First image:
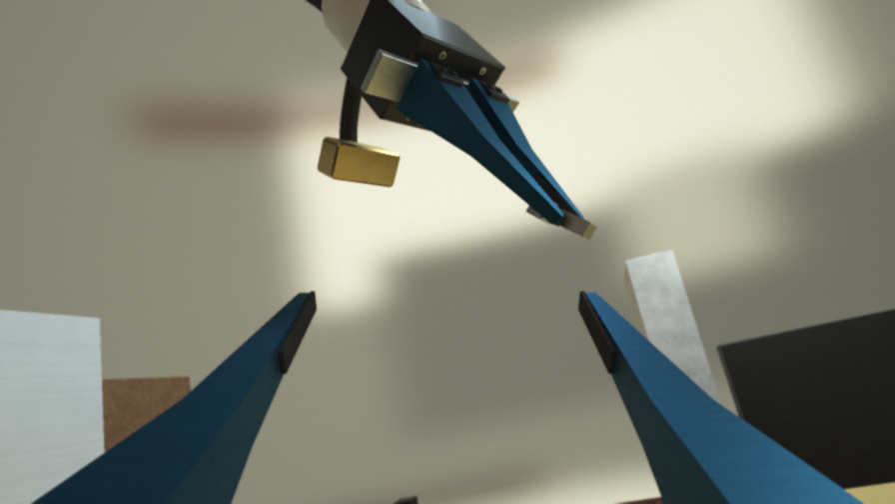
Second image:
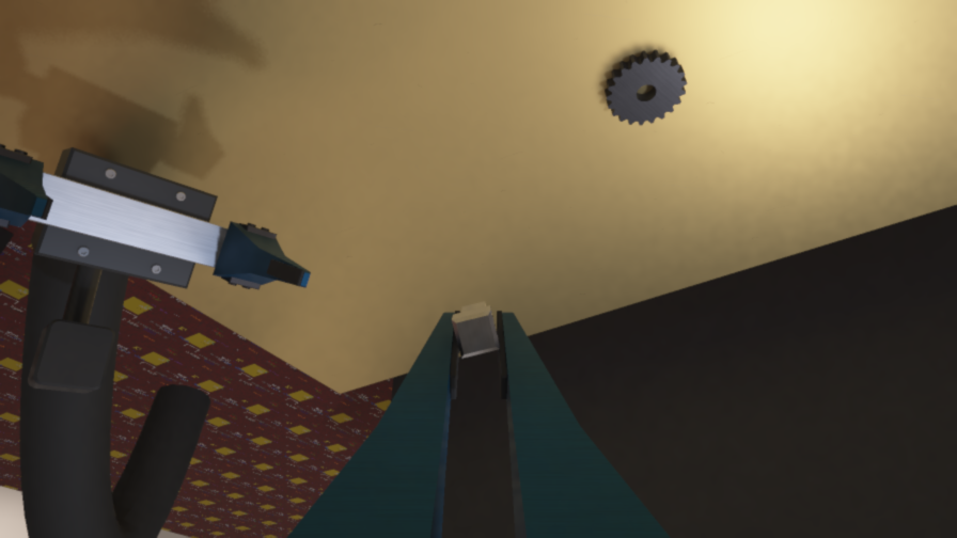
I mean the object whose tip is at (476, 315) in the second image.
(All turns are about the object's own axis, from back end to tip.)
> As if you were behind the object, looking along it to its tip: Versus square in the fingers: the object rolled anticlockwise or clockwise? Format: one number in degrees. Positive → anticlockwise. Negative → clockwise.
14
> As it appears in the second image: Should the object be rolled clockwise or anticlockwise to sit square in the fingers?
Clockwise
